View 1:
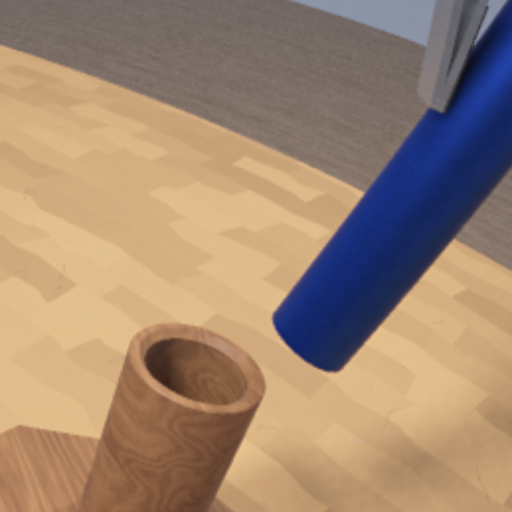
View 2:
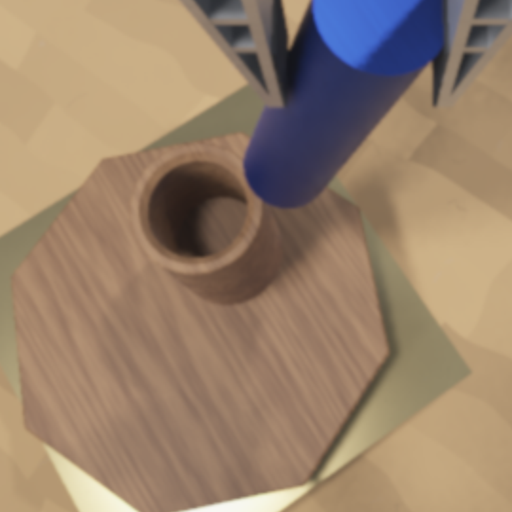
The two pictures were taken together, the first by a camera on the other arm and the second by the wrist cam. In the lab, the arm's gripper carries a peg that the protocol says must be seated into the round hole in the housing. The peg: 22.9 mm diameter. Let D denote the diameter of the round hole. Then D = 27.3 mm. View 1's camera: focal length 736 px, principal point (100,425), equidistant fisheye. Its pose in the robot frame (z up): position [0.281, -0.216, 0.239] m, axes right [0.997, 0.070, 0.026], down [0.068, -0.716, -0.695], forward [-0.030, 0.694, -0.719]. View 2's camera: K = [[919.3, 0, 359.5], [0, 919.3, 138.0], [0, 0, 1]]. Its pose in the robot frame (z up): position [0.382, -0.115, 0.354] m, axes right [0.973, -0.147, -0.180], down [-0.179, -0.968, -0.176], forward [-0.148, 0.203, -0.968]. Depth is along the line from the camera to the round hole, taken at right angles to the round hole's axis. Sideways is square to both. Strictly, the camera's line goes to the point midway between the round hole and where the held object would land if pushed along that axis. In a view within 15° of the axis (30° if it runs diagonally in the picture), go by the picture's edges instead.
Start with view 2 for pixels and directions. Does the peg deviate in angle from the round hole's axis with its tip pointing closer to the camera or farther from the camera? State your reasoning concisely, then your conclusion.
Tip at (286,165)
50 mm back along its center line: (324,103)
If it were straight, that would be at (268,101)
The difference has a component of 24.8 px closer to the camera
At about 4.52 px/mm, that's 24.8 / 4.52 = 5.5 mm
Its tail end leans asin(5.5 / 50) = 6° that way, so its tip points farther from the camera
Final answer: Farther
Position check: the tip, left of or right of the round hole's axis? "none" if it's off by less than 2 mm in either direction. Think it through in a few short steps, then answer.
Tip at (286,165), round hole at (196,207)
Gap along the axis ≈ 12.0 mm
Pushed straight in, it lands at (290,177)
Its miss has a component of 97.0 px right
Scale that way ≈ 3.72 px/mm
Offset = 97.0 / 3.72 = 26.1 mm
Final answer: Right
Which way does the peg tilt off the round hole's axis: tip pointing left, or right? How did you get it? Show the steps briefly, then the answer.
Tip at (286,165)
50 mm back along its center line: (324,103)
If it were straight, that would be at (268,101)
The difference has a component of 49.0 px right
At about 4.76 px/mm, that's 49.0 / 4.76 = 10.3 mm
Its tail end leans asin(10.3 / 50) = 12° that way, so its tip points left
Final answer: Left
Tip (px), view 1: (308,340)
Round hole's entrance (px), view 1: (198,364)
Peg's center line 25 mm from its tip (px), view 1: (367,268)
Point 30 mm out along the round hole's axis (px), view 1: (237,262)
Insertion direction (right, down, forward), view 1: [-0.23, 0.73, 0.64]
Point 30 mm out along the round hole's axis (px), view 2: (175,178)
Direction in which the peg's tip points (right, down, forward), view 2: [-0.23, 0.29, 0.93]
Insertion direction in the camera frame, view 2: [0.00, 0.30, 0.95]
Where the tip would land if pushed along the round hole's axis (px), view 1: (291,376)
